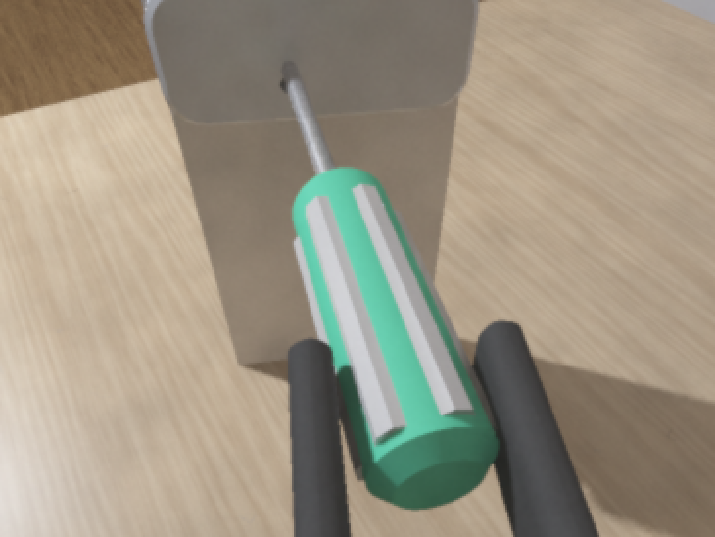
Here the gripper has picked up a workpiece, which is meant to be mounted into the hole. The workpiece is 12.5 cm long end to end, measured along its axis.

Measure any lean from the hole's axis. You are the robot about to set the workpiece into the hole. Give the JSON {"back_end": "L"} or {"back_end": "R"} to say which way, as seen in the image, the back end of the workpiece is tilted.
{"back_end": "R"}
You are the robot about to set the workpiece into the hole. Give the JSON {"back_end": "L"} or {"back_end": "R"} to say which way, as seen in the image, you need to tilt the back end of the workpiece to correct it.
{"back_end": "L"}
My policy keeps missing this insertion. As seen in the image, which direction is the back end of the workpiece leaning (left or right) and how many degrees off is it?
Right, 5 degrees
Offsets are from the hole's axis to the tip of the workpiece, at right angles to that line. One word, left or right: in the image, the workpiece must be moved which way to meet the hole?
left
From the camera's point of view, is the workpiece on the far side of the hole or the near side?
The near side
